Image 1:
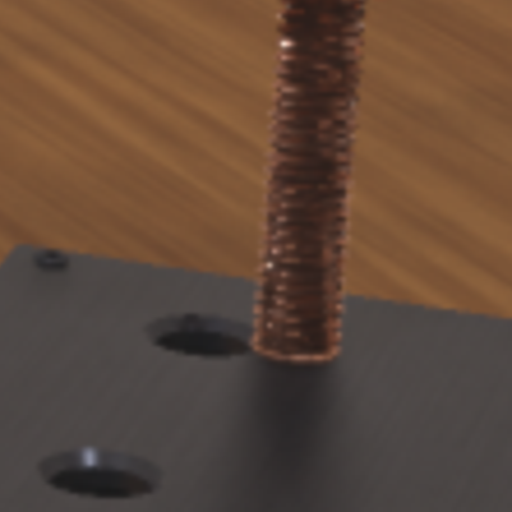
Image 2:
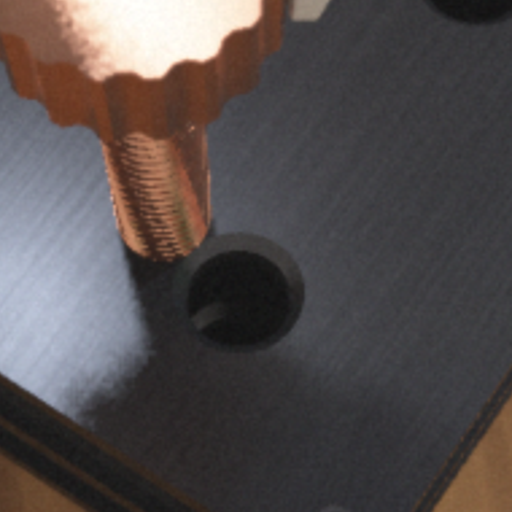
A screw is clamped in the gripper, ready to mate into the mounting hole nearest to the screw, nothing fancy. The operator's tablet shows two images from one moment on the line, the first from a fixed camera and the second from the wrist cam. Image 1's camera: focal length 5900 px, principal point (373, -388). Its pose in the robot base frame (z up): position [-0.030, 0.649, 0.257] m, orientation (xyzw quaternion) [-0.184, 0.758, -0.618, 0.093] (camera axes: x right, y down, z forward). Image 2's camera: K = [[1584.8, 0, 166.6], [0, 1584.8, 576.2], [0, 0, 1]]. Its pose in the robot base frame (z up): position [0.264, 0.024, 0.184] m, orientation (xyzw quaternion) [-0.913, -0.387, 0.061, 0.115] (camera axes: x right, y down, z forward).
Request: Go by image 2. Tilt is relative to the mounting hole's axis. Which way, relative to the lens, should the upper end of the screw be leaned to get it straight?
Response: Away from the lens

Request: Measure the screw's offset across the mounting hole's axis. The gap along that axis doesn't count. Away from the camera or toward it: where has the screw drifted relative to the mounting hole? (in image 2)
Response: Away from it

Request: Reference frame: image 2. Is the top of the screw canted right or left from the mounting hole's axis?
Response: Left
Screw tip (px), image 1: (295, 352)
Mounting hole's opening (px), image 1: (204, 335)
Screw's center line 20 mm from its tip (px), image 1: (309, 176)
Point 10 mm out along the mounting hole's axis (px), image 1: (211, 250)
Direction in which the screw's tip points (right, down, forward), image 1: [-0.08, 0.99, 0.13]
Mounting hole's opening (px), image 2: (238, 292)
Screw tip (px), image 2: (164, 218)
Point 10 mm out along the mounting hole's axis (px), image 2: (240, 247)
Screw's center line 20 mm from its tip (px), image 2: (152, 131)
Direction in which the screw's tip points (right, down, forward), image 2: [0.05, 0.18, 0.98]
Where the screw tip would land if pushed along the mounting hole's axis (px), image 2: (164, 220)
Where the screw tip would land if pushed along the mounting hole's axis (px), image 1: (294, 357)

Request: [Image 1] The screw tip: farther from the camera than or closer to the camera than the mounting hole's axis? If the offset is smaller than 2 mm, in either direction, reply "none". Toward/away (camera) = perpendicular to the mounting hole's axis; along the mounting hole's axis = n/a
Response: Closer
